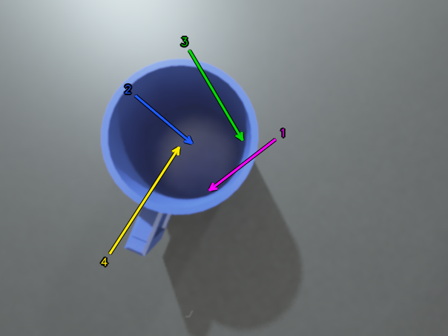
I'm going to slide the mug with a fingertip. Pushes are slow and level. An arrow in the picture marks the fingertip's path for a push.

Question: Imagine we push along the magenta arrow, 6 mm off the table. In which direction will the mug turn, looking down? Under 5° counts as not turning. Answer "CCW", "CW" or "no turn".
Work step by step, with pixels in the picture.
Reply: The push goes from (274, 139) to (209, 189).
In the picture, it goes mostly left.
The center of mass is at (185, 153). Projected to the push's height, it's at (189, 157).
The push's line passes below the center of mass.
Pushing left, below the center of mass, turns it clockwise.
Answer: CW
